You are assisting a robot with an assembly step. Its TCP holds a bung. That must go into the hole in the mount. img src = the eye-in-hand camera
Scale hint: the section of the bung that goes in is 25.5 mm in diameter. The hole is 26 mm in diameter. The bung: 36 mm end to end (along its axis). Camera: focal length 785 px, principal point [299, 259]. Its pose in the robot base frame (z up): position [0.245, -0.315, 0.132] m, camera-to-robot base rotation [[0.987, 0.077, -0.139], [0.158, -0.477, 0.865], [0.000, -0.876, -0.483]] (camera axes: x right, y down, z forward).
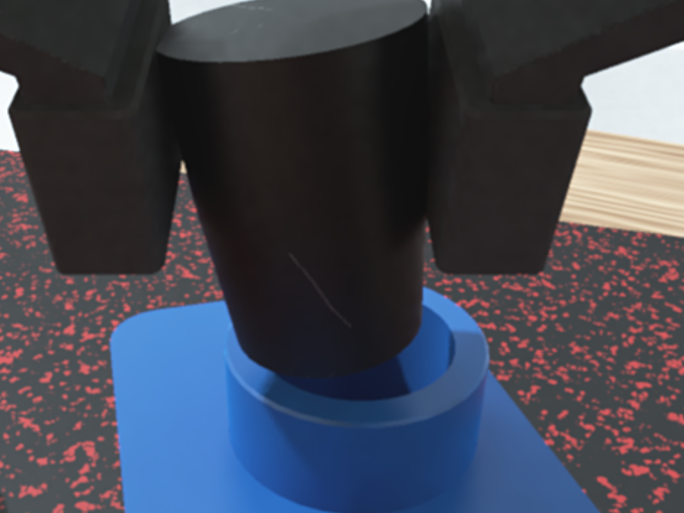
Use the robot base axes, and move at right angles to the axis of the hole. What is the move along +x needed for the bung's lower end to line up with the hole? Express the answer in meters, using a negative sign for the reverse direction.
0.0029

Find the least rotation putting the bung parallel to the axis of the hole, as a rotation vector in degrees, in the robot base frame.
[-2, 7, 0]

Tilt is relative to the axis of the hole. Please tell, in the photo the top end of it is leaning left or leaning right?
left

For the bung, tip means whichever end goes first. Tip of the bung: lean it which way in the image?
Left

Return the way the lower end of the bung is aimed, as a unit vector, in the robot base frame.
[0.12, 0.03, -0.99]

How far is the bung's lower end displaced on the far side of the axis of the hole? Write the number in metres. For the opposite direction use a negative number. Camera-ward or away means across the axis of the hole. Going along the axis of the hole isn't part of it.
-0.0065

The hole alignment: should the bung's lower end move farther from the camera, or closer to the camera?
Farther

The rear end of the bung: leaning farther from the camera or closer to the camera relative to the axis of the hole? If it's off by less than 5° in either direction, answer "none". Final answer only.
none

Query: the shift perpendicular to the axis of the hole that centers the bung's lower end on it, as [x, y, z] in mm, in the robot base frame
[2.9, 6.8, 0.0]

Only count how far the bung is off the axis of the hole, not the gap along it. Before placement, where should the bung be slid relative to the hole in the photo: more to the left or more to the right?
It should be slid more to the right.

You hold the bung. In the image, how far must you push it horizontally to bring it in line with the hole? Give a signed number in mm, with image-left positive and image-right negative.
-3.5 mm
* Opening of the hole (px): [355, 337]
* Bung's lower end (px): [328, 319]
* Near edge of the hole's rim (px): [355, 400]
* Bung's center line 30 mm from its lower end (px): [296, 75]
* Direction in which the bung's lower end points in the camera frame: [0.13, 0.86, 0.49]
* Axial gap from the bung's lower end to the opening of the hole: 0.0069 m
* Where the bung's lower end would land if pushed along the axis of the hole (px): [327, 366]
